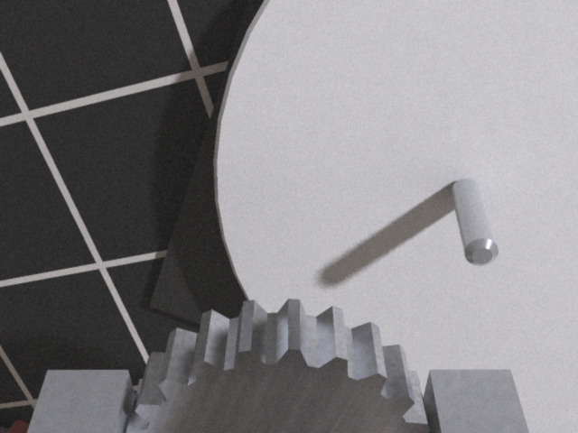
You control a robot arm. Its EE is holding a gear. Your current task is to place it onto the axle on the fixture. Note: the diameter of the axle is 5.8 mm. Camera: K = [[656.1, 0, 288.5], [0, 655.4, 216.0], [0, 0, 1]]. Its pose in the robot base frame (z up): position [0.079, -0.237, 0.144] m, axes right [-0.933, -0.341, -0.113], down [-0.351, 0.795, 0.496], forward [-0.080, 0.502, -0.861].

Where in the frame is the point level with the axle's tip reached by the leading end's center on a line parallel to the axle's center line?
(295,314)

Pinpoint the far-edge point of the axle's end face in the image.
(481,264)

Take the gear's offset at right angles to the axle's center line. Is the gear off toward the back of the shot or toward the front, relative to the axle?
Toward the back

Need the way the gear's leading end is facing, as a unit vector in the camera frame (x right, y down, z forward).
[0.00, -0.55, 0.84]

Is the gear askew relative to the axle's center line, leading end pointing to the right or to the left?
Left

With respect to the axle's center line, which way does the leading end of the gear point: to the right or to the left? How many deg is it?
Left, 6°

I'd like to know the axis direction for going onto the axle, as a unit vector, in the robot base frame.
[0.00, 0.00, -1.00]

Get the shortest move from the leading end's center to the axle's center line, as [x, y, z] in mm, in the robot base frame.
[-25.2, -26.0, 0.0]

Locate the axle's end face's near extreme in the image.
(482,247)

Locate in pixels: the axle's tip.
(482,256)

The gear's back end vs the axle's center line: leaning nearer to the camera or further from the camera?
Further

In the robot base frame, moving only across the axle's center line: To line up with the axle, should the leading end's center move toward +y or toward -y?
-y

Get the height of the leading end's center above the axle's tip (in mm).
23.4 mm

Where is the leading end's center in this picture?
(279,406)
